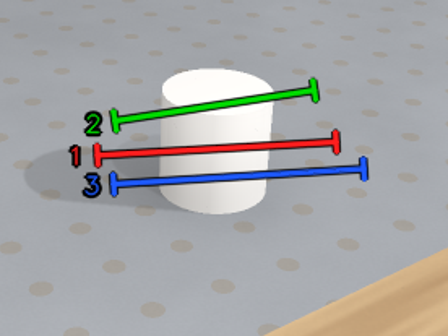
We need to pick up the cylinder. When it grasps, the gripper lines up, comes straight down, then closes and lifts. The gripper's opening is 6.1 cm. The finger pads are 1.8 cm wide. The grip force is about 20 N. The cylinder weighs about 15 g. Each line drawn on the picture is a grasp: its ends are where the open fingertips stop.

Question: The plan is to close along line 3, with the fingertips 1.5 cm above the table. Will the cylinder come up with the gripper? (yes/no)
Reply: no
